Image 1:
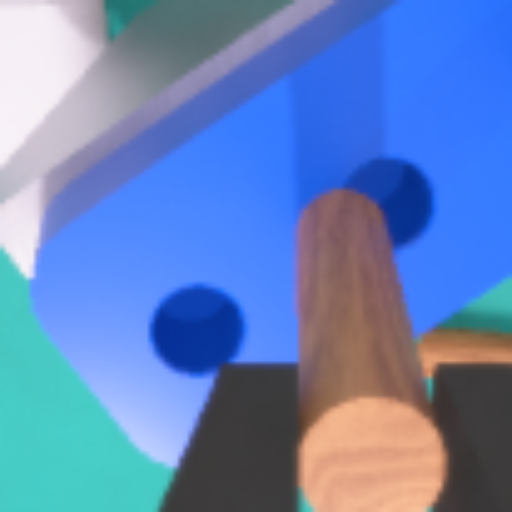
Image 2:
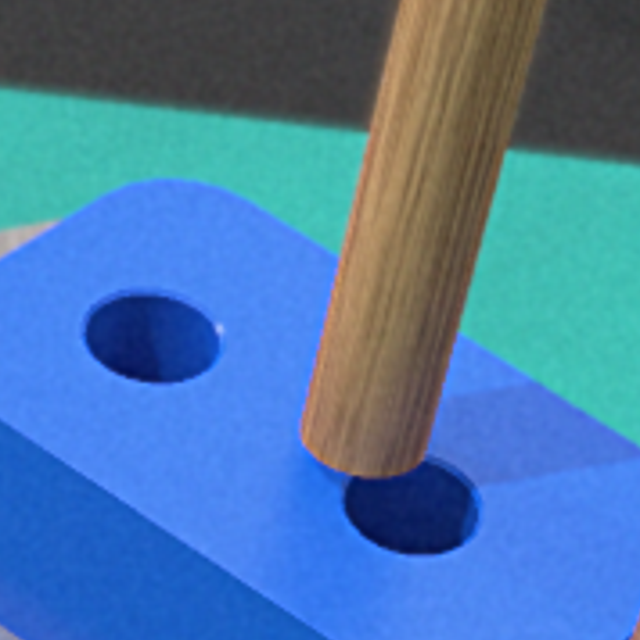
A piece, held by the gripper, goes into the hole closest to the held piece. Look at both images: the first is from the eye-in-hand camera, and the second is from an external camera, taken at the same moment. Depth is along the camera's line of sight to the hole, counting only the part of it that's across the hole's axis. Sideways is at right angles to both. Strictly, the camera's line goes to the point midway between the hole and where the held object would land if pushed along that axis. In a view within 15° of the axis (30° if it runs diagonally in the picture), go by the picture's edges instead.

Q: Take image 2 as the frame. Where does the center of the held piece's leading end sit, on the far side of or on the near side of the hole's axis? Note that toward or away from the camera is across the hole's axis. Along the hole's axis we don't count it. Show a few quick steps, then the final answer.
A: Image 2: tip at [363, 437], hole at [412, 502]
Image 1: tip at [341, 233], hole at [388, 205]
Let g be the gap along the axis, d the offset away from image 2's camera, and s the offset to the right in image 2
s ≈ -4.8 mm
In image 2 it looks 3.8 mm out along the axis: 0.71 g + 0.7 d + 0.01 s = 3.8
In image 1 it looks -0.2 mm out along the axis: 0.32 g - 0.86 d - 0.41 s = -0.2
Solving: g = 2.1 mm, d = 3.3 mm
Final answer: far side
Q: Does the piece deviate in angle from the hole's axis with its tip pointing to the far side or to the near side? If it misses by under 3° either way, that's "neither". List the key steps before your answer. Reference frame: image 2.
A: Tip at [363, 437]
30 mm back along its center line: [448, 99]
If it were straight, that would be at [449, 129]
The difference has a component of 31.2 px to the far side
At about 8.57 px/mm, that's 31.2 / 8.57 = 3.6 mm
Its tail end leans asin(3.6 / 30) = 7° that way, so its tip points to the near side
Final answer: near side
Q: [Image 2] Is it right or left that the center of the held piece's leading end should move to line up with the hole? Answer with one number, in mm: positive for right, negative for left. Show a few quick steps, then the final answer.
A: Tip at [363, 437], hole at [412, 502]
Gap along the axis ≈ 2.1 mm
Pushed straight in, it lands at [358, 456]
Its miss has a component of 64.9 px left
Scale that way ≈ 13.52 px/mm
Offset = 64.9 / 13.52 = 4.8 mm
Final answer: 4.8
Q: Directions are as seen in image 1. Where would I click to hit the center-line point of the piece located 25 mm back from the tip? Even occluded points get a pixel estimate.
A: [350, 300]
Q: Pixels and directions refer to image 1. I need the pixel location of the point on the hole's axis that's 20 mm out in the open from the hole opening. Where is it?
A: [425, 260]
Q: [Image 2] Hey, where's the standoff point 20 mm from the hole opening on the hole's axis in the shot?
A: [471, 305]
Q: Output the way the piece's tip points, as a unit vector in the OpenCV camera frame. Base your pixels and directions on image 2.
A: [-0.29, 0.85, 0.43]
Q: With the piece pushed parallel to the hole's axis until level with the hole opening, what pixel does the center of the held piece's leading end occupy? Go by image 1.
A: [338, 227]
